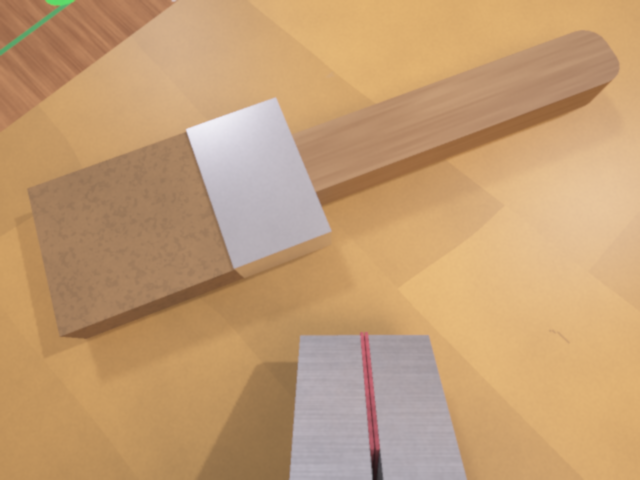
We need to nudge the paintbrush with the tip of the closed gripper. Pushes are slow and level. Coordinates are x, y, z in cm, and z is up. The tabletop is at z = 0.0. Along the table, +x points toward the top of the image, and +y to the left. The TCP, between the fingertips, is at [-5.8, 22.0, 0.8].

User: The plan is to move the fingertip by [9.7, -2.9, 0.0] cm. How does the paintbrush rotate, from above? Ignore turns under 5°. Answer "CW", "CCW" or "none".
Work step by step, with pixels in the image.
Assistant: The push goes from [362, 358] to [451, 24].
In the image, it goes mostly up.
The center of mass is at [294, 175].
The push's line passes right of the center of mass.
Pushing up, right of the center of mass, turns it counterclockwise.
Answer: CCW

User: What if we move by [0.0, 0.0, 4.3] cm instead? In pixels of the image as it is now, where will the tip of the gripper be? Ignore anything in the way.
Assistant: [382, 358]
